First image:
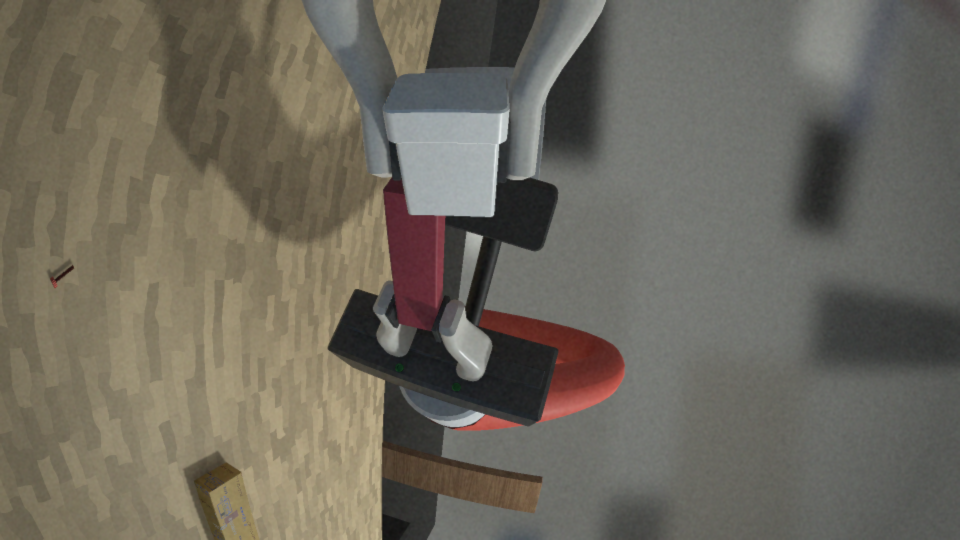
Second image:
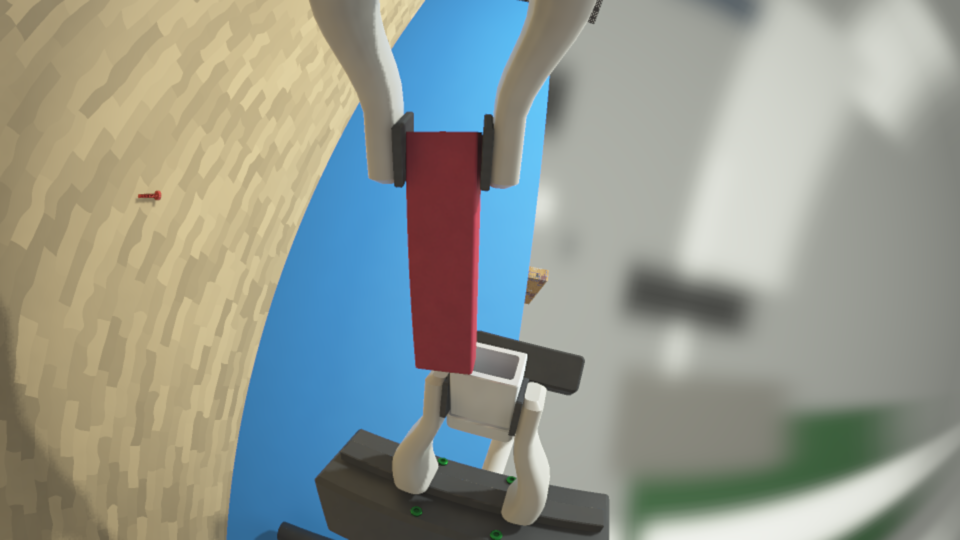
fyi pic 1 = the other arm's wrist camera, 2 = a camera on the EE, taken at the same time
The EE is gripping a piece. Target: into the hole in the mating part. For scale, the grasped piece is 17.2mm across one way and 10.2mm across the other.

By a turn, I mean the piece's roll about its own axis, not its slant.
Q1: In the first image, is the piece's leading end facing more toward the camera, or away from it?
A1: Toward
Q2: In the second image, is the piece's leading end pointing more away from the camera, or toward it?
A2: Away
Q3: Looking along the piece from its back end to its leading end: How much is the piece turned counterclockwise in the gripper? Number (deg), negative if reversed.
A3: -7
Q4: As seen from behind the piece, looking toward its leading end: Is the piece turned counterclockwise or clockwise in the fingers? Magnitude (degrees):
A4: Clockwise, 7°
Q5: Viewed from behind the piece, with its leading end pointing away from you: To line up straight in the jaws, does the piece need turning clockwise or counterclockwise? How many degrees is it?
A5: Counterclockwise, 7°
